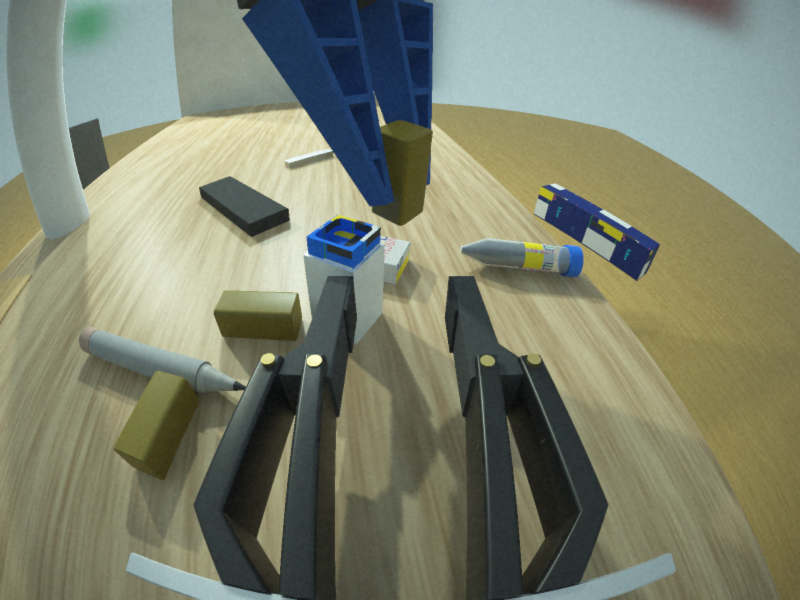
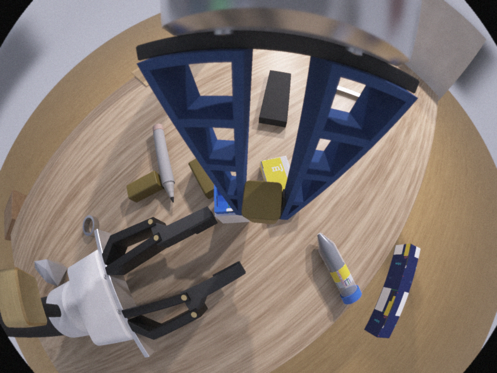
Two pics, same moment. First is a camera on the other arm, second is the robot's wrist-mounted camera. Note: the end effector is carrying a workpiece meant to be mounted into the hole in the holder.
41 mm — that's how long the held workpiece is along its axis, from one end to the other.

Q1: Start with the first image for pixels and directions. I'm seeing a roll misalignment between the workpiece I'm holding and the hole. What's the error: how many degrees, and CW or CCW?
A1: 10° CW
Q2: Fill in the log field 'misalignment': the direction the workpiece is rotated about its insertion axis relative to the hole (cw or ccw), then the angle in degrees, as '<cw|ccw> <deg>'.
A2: cw 10
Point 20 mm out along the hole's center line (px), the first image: (342, 189)
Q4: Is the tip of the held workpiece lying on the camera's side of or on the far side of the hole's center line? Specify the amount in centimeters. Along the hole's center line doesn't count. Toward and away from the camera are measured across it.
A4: Far side, 1.41 cm
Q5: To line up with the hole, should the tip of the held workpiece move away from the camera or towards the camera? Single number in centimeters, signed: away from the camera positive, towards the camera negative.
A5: -1.41
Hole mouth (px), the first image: (344, 231)
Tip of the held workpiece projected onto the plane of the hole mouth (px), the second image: (264, 211)
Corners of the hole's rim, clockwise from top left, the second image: (216, 183), (242, 181), (244, 207), (216, 209)
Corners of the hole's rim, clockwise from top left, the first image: (312, 235), (338, 216), (375, 227), (350, 248)
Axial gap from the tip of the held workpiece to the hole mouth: 0.32 cm
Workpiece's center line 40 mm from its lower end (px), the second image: (262, 200)
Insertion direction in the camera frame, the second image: [0.01, 0.33, 0.94]
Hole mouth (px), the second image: (229, 195)
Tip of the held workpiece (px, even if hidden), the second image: (264, 210)
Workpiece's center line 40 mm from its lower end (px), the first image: (403, 132)
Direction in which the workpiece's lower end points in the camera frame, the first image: [-0.07, 0.68, 0.73]
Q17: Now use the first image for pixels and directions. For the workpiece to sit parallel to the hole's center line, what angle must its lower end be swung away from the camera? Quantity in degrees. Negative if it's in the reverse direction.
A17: -7
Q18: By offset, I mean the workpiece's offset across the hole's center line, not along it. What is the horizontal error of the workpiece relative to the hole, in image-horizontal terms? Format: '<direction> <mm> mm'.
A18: right 24.1 mm
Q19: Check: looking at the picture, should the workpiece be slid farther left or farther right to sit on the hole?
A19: Farther left
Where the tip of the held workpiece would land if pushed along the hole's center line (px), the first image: (397, 217)
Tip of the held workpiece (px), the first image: (397, 211)
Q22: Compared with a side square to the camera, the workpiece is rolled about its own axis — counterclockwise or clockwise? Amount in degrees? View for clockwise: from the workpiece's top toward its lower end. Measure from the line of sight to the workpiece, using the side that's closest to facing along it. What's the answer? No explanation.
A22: Clockwise, 36°
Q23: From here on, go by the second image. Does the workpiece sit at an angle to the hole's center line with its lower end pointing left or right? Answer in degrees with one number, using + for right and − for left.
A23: 6
